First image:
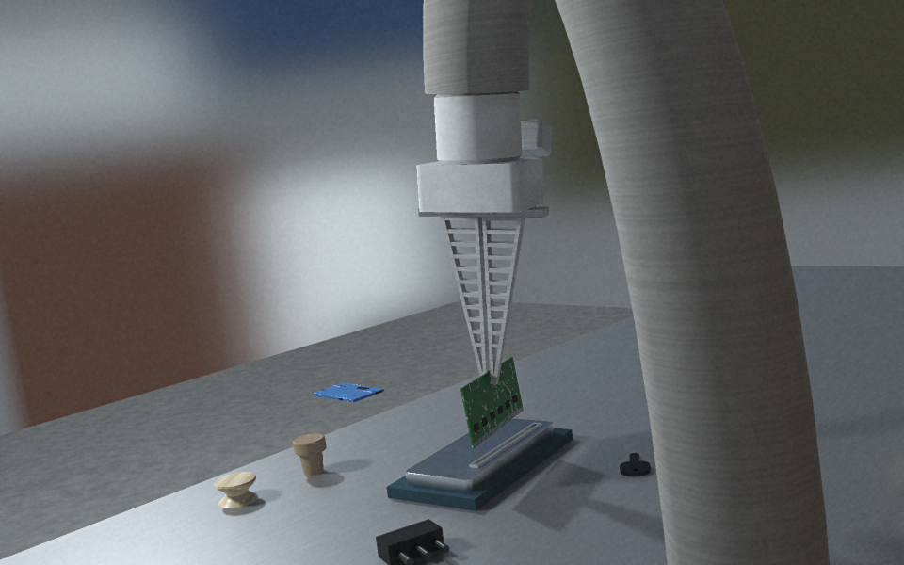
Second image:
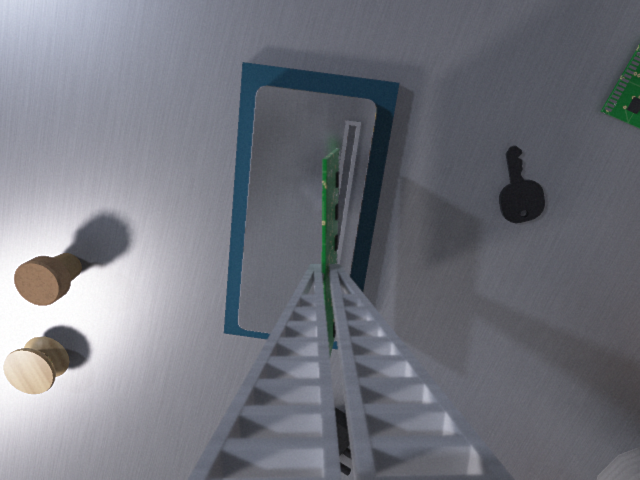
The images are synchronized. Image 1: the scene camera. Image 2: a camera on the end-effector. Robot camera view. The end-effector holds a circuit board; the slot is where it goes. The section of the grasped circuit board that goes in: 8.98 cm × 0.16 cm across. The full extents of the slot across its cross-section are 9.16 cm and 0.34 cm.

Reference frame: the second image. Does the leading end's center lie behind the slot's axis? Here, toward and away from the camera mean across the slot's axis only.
yes
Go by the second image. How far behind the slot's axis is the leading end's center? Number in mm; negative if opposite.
+8.7
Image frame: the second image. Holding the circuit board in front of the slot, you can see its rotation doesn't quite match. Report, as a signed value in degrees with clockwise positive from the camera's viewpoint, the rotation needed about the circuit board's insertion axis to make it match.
+7 degrees
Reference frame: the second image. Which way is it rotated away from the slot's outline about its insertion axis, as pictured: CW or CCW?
CCW
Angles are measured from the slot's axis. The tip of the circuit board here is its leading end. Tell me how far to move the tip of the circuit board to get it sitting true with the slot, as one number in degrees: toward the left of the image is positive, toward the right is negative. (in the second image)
5°
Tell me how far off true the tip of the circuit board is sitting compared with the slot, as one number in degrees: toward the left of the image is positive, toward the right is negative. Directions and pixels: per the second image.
-5°
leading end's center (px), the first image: (499, 428)
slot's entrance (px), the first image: (507, 442)
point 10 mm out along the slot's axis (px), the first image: (505, 429)
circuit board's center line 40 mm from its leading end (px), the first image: (488, 376)
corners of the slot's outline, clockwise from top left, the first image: (473, 463), (534, 423), (538, 423), (477, 464)
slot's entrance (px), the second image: (339, 220)
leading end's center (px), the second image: (336, 245)
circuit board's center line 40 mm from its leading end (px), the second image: (324, 276)
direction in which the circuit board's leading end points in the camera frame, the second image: [0.15, -0.28, 0.95]
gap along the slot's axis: 14.0 mm
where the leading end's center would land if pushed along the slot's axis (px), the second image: (336, 236)
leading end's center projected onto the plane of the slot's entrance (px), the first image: (501, 446)
